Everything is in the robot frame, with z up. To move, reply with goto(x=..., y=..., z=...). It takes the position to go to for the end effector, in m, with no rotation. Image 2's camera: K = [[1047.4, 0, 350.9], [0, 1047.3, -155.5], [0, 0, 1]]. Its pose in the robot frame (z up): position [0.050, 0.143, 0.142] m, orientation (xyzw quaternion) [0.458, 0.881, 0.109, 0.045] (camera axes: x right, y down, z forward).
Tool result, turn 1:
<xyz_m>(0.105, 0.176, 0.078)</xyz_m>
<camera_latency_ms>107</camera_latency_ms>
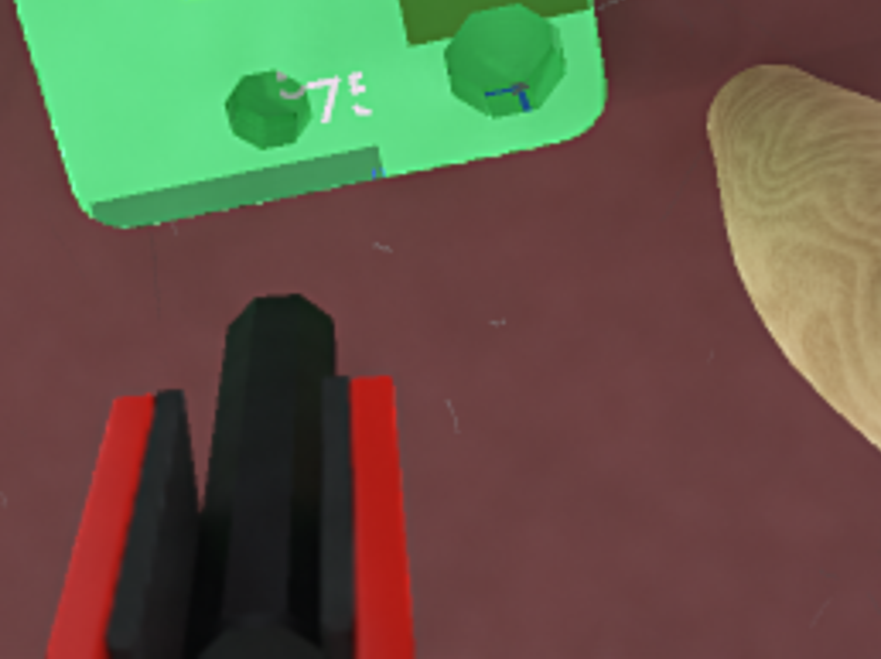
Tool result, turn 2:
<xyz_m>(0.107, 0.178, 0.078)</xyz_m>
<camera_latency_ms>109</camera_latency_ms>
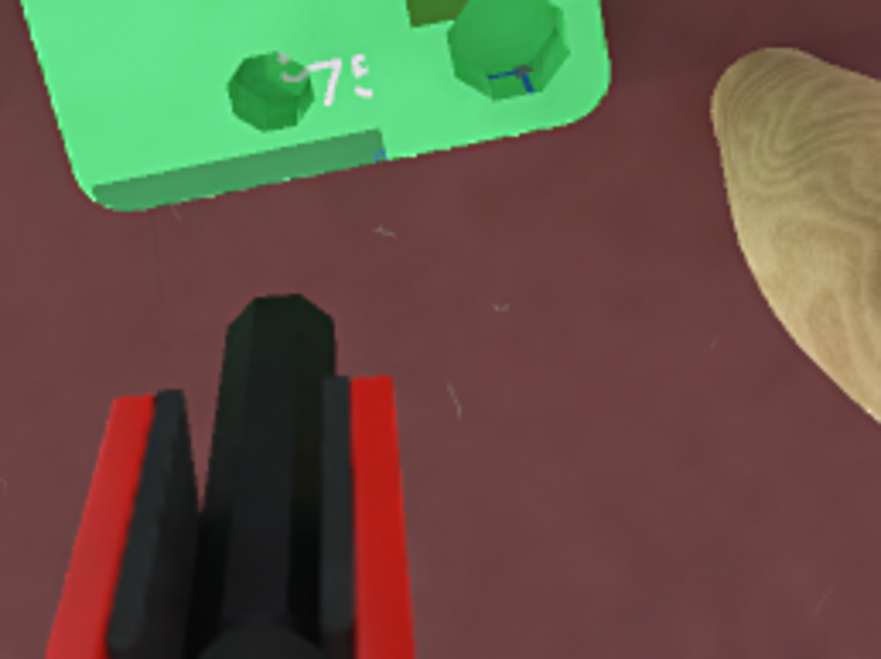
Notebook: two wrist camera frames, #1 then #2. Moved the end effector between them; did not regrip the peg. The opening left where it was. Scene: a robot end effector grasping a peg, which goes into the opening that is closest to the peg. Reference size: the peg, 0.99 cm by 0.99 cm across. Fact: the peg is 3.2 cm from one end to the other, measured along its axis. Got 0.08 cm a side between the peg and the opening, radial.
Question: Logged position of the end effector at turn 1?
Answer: (0.105, 0.176, 0.078)
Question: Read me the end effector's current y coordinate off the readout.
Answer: 0.178 m
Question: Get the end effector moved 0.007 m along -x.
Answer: goto(x=0.100, y=0.178, z=0.078)
